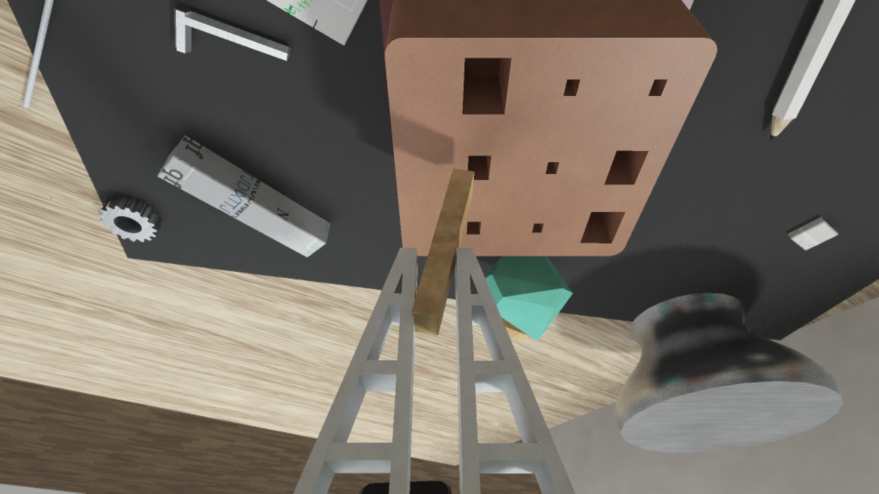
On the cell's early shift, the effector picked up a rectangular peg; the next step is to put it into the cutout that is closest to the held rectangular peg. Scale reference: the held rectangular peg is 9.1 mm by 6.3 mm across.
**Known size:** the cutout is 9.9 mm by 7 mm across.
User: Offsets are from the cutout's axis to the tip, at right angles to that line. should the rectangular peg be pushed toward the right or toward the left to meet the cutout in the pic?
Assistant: toward the right

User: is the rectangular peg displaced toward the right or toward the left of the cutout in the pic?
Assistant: toward the left

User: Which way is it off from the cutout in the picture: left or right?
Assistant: Left

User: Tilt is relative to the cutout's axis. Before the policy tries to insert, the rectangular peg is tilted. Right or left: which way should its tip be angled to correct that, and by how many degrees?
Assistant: Left, 12.2 degrees

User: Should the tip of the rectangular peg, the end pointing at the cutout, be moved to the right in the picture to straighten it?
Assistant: No

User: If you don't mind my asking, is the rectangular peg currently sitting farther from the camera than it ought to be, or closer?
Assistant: closer

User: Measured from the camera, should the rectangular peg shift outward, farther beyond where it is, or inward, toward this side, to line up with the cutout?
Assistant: Outward

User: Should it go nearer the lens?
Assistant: No
